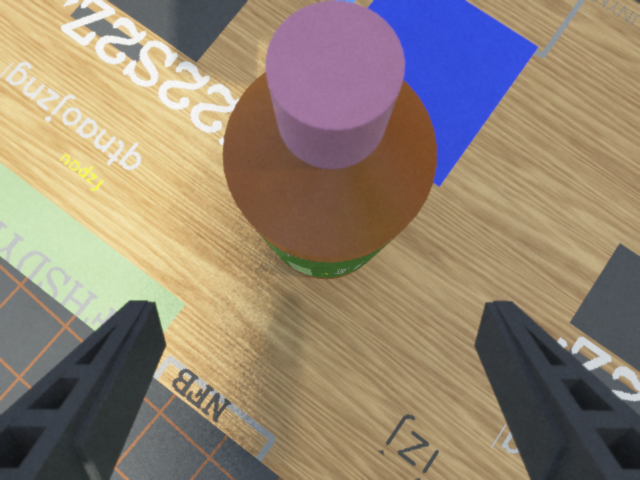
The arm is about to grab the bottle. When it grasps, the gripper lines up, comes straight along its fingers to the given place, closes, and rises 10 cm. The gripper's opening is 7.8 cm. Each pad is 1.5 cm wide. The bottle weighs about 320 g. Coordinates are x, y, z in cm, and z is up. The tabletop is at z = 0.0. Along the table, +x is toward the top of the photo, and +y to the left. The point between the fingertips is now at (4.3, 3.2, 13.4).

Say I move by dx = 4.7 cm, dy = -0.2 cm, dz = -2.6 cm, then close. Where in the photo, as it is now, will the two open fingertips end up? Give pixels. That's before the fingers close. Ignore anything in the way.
(205, 172) and (447, 172)

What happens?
It's held firmly, and lifts cleanly.

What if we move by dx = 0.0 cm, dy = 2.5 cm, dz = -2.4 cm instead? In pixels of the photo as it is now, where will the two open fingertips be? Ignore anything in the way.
(108, 319) and (367, 320)

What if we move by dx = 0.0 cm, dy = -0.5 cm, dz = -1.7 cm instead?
(200, 320) and (473, 320)
